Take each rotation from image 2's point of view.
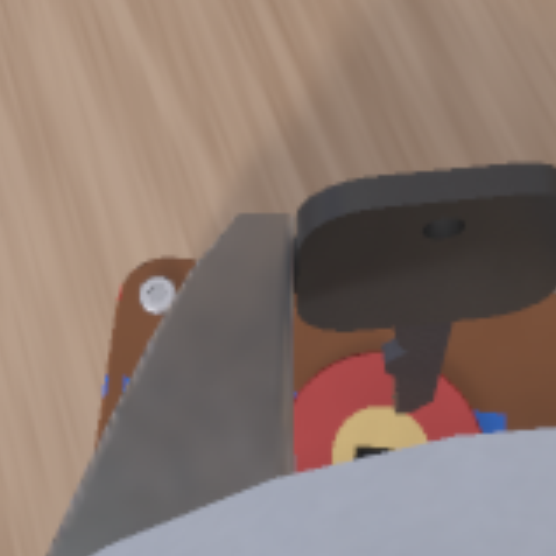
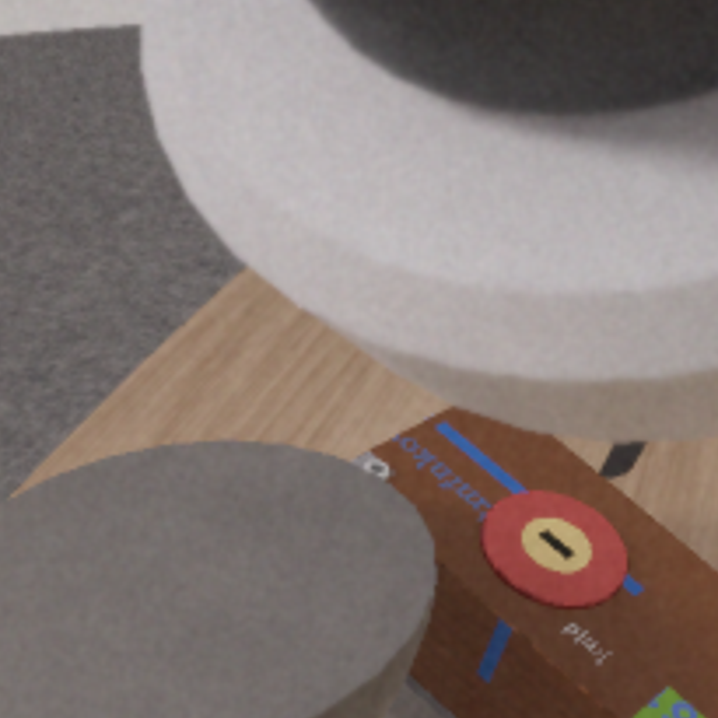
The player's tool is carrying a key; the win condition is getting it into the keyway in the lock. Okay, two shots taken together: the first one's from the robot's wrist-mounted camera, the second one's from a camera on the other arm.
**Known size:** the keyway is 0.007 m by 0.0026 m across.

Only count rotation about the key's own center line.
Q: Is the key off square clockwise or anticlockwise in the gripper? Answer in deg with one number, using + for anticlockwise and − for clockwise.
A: +6
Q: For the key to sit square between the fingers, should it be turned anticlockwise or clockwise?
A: Clockwise
